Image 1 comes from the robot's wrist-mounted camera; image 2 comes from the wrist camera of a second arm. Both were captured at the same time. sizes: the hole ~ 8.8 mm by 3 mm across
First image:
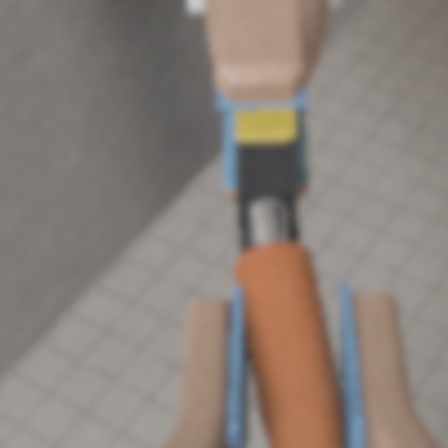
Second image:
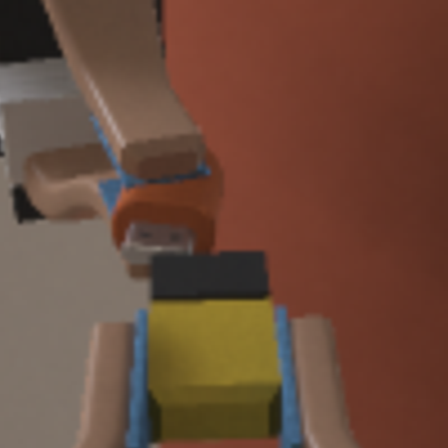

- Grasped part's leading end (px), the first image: [265, 221]
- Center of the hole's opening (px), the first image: [268, 228]
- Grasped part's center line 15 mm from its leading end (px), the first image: [288, 339]
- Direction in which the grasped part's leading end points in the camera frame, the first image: [-0.19, -0.77, 0.61]
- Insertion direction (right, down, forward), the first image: [-0.04, -0.71, 0.70]
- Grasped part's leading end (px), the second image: [155, 257]
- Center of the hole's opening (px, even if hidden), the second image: [208, 278]
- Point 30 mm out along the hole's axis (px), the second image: [202, 152]
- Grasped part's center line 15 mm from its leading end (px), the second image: [170, 207]
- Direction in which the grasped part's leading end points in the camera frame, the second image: [-0.06, 0.39, -0.92]
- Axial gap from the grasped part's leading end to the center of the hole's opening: 4 mm
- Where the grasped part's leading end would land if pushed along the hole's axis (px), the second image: [155, 278]
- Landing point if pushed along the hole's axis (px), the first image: [265, 193]
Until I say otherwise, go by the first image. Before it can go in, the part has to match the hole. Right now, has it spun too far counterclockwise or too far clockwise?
counterclockwise
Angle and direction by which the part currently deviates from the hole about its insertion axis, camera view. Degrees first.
6.0° counterclockwise
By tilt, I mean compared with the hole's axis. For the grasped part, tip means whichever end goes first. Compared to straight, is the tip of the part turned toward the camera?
Yes
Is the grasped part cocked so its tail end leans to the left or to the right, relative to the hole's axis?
Right
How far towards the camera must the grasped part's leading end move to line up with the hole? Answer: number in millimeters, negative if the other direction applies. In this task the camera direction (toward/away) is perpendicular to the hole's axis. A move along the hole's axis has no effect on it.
-6
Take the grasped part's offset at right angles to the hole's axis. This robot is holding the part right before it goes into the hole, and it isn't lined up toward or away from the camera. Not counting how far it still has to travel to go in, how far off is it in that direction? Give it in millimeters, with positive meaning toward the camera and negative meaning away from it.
+6 mm
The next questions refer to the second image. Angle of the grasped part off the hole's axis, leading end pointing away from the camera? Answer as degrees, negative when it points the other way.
-8.1
